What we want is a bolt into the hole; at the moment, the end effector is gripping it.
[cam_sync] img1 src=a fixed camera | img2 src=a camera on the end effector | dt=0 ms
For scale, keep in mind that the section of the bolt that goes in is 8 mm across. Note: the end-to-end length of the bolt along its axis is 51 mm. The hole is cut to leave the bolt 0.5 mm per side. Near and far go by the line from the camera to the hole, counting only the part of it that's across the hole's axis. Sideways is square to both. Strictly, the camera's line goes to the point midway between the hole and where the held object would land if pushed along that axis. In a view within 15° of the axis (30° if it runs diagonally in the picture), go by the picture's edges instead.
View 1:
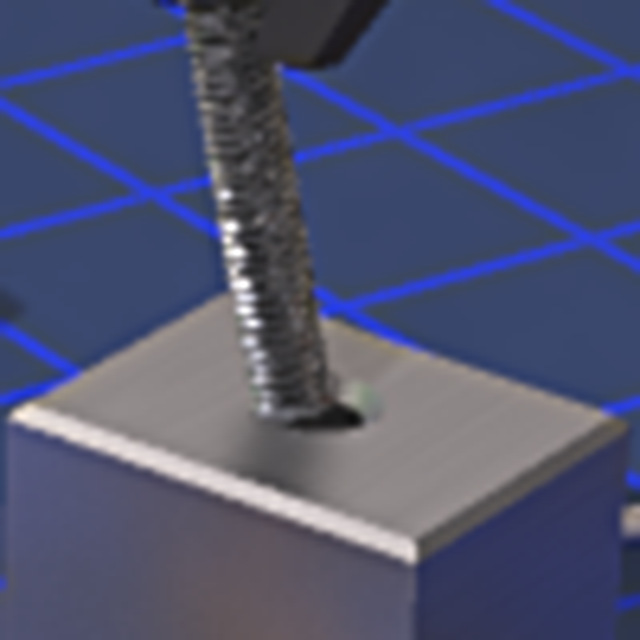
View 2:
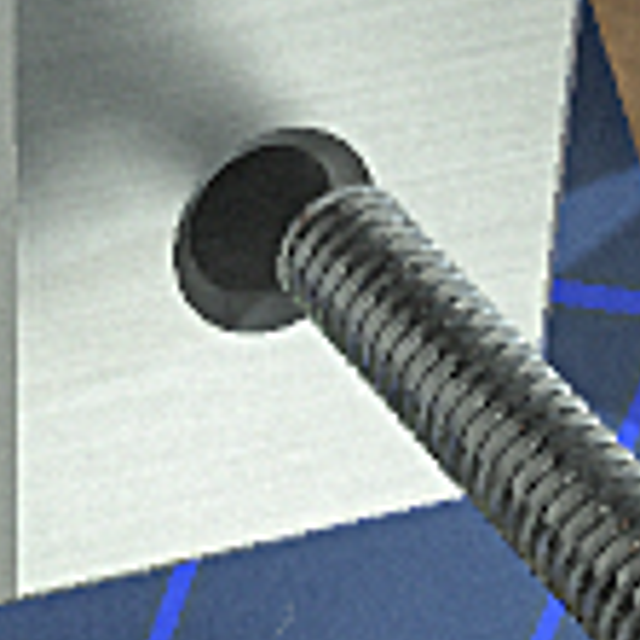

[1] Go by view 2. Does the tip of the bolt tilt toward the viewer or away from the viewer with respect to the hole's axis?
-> Toward
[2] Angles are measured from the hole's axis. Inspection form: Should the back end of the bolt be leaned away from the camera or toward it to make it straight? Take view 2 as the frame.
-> The back end should be leaned 11° toward the camera.
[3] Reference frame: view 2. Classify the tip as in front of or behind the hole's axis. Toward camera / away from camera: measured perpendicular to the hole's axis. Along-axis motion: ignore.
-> Behind
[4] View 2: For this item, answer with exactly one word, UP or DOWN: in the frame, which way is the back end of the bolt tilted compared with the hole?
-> DOWN
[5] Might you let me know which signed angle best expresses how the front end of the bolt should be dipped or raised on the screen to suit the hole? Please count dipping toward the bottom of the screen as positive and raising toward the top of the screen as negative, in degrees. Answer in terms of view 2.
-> +4°
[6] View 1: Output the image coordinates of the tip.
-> (292, 403)
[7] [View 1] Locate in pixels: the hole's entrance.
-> (318, 402)
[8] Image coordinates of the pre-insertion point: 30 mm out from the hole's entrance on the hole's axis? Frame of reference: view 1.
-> (336, 106)
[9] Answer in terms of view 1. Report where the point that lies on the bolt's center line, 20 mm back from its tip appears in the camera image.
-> (258, 205)
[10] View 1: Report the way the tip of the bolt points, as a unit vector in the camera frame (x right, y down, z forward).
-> [0.20, 0.91, 0.36]
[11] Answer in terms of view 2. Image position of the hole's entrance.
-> (275, 232)
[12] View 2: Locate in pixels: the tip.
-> (334, 240)
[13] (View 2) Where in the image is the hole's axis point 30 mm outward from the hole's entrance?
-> (546, 491)
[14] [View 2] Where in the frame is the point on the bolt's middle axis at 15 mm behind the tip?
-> (479, 399)
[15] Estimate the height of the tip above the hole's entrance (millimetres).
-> 0.9 mm
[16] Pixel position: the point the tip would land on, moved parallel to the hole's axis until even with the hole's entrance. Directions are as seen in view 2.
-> (327, 233)
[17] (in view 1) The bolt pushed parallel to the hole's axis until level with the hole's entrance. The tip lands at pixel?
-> (292, 411)
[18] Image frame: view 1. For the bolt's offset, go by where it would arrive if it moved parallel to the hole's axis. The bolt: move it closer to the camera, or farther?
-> Farther
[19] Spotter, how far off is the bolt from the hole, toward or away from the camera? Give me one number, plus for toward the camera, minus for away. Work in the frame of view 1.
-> +2.4 mm
